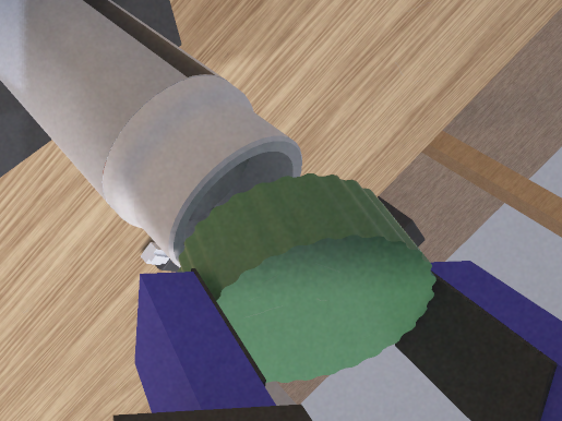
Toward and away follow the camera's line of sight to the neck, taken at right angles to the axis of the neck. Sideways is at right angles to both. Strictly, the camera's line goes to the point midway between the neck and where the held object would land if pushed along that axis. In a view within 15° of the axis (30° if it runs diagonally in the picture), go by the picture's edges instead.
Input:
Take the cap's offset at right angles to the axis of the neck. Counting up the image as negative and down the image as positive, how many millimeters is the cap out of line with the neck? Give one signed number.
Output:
+1 mm

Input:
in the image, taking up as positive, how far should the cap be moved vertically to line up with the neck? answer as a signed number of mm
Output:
+1 mm

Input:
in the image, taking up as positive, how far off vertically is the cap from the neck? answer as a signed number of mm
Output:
-1 mm

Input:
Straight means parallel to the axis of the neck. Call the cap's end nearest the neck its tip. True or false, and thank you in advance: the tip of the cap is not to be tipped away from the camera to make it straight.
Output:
True

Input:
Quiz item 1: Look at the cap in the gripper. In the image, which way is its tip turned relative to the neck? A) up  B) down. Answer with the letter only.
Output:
A

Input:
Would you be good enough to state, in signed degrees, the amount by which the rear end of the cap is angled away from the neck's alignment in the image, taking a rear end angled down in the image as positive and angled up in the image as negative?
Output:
+16°
